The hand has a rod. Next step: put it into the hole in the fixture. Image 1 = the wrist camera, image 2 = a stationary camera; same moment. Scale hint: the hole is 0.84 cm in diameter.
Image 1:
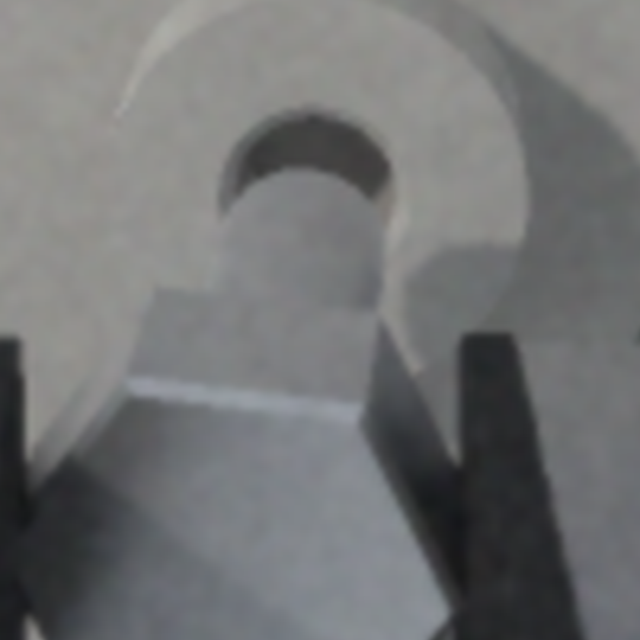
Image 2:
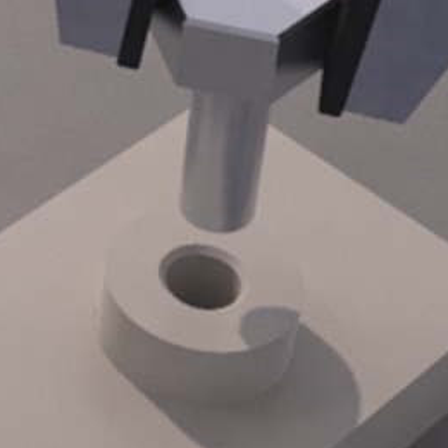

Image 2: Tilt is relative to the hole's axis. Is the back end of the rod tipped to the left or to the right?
left
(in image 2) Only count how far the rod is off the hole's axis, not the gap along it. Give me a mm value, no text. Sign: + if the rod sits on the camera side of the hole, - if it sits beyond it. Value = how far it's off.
-1.1
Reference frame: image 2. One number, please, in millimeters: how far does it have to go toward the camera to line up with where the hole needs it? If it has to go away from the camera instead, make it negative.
+1.1 mm
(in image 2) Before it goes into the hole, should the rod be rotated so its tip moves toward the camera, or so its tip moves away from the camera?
It should be rotated so its tip moves toward the camera.
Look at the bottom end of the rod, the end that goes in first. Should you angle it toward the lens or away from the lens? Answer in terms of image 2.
toward
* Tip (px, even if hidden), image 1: [305, 241]
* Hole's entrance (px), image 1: [315, 198]
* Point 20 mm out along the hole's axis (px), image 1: [299, 353]
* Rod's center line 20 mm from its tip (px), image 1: [261, 432]
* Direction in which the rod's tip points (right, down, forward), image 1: [0.11, -0.26, 0.96]
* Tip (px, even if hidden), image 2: [216, 210]
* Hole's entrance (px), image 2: [204, 276]
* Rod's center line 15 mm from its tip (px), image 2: [229, 108]
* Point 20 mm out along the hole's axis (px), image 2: [232, 141]
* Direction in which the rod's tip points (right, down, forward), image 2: [0.02, 0.76, 0.65]
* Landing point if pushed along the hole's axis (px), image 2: [203, 269]
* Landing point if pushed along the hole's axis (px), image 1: [312, 178]
